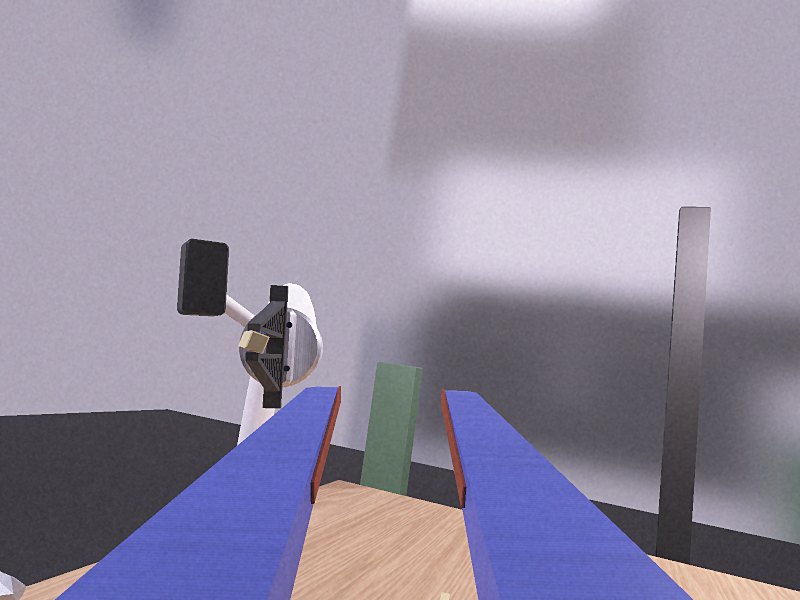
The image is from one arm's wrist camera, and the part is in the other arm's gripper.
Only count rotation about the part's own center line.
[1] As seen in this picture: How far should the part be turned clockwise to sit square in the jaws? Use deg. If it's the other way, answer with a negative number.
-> -18
